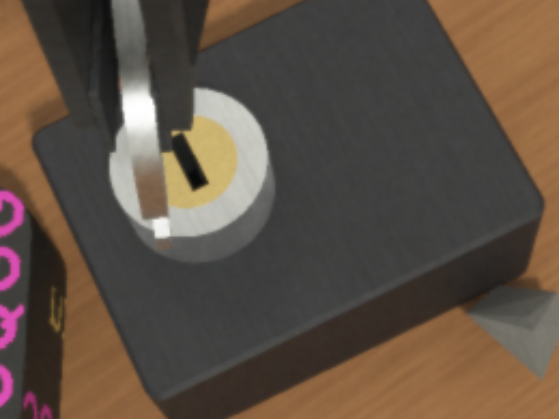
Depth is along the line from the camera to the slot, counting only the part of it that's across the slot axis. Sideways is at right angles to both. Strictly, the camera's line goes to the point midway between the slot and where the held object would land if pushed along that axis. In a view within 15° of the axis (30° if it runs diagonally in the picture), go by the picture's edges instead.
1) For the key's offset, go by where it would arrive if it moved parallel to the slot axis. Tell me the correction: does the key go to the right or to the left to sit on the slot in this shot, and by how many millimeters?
To the right, 7 millimeters

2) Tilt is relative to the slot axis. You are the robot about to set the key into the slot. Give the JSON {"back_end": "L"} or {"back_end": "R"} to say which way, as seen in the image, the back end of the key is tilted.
{"back_end": "R"}

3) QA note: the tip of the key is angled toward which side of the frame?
Left

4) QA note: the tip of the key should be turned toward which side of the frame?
Right

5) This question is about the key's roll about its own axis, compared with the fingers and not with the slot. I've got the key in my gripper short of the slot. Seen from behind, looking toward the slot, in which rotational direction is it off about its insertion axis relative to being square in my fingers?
Counter-clockwise

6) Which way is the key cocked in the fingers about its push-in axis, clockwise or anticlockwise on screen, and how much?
anticlockwise, 8.1°

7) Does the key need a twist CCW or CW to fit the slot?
It needs a 17.9° twist CCW.

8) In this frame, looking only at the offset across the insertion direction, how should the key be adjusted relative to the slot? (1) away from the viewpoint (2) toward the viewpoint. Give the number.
1
